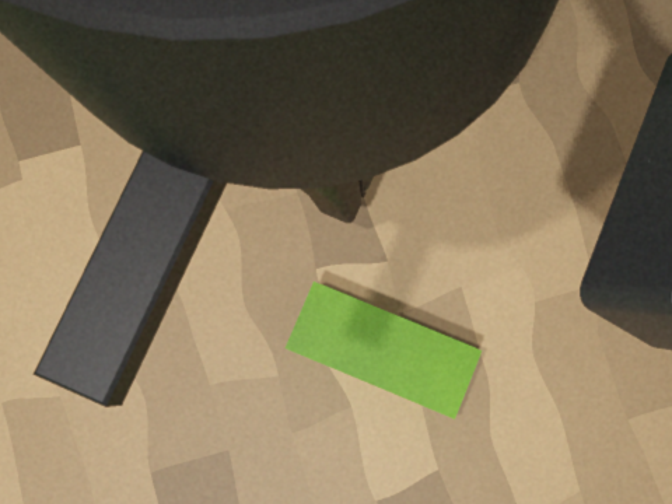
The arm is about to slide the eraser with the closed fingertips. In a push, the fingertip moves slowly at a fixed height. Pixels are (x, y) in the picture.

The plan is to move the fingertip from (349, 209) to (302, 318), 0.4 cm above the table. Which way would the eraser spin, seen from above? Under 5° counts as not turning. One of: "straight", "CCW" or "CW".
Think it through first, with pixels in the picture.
In the picture, it goes mostly down.
The center of mass is at (383, 350).
The push's line passes left of the center of mass.
Pushing down, left of the center of mass, turns it counterclockwise.
Answer: CCW
